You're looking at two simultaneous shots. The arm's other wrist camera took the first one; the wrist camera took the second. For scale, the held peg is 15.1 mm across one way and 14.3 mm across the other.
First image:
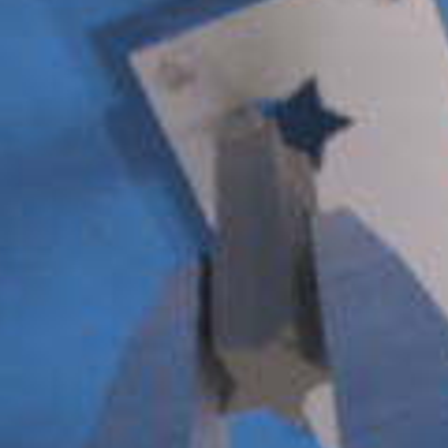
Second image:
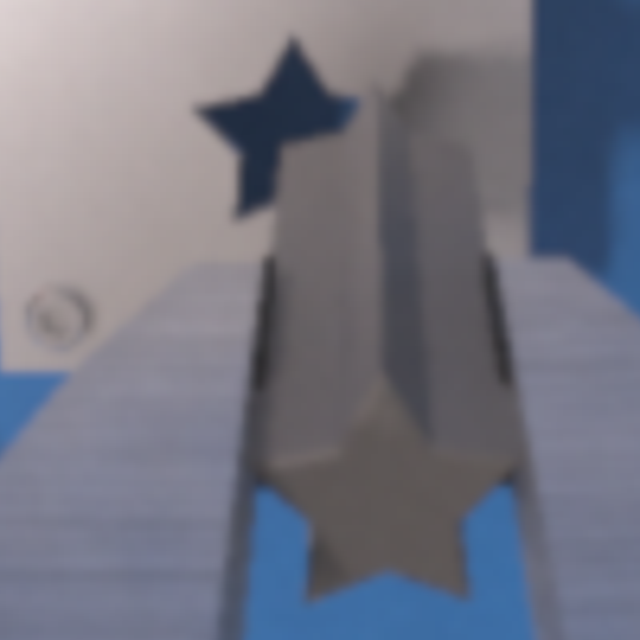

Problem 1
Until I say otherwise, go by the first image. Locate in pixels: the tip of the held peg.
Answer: [259, 160]

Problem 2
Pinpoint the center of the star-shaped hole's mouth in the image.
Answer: [299, 126]

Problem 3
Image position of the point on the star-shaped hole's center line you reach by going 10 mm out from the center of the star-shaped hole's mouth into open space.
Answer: [303, 152]

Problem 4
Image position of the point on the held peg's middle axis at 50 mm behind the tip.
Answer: [271, 340]

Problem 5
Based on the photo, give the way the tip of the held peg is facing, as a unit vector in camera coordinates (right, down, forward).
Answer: [-0.03, -0.44, 0.90]

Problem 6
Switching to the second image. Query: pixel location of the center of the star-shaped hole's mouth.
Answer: [295, 139]

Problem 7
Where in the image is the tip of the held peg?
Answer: [376, 172]

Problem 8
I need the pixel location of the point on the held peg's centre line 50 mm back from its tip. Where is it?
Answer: [383, 443]

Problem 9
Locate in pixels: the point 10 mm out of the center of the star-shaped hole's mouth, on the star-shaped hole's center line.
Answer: [291, 177]

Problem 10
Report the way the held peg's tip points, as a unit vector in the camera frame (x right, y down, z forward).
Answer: [-0.10, -0.20, 0.97]

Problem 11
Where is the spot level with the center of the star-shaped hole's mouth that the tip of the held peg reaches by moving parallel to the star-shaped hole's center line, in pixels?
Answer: [376, 143]

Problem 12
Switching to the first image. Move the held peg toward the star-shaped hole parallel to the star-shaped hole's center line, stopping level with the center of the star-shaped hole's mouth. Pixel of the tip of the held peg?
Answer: [258, 139]

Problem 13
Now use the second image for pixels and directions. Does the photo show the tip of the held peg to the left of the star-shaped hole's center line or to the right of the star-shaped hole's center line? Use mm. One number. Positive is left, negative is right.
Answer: -7

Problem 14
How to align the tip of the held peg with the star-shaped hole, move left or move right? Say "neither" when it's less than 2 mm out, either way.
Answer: Left

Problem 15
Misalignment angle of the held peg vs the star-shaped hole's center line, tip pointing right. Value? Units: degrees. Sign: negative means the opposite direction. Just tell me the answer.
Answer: 0

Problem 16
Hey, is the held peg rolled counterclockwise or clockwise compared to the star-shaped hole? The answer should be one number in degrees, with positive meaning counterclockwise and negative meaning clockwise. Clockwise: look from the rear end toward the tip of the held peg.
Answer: 0

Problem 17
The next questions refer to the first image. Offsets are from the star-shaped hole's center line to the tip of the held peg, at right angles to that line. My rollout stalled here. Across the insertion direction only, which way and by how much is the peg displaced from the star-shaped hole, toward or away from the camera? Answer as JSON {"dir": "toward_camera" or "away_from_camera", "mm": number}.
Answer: {"dir": "away_from_camera", "mm": 2}

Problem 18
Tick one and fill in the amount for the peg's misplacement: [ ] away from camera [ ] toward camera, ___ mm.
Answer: Away from camera, 2 mm
